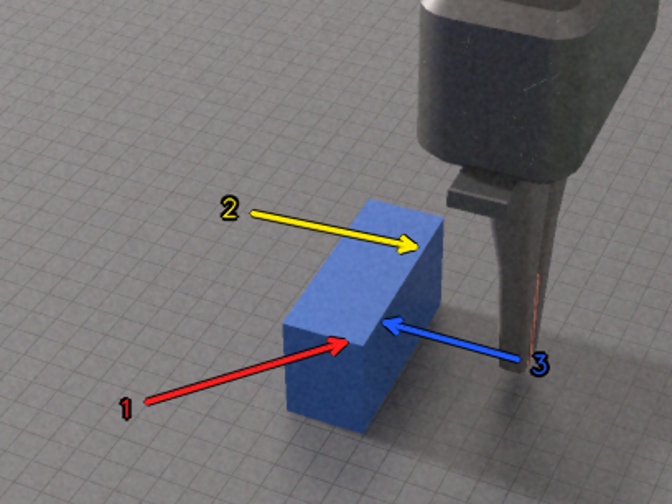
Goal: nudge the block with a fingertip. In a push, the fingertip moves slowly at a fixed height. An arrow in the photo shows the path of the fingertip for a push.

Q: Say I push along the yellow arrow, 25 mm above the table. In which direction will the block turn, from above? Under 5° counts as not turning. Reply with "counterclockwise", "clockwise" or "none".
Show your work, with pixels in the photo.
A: The push goes from (253, 213) to (414, 246).
In the photo, it goes mostly right.
The center of mass is at (366, 313). Projected to the push's height, it's at (366, 295).
The push's line passes above the center of mass.
Pushing right, above the center of mass, turns it clockwise.
Answer: clockwise
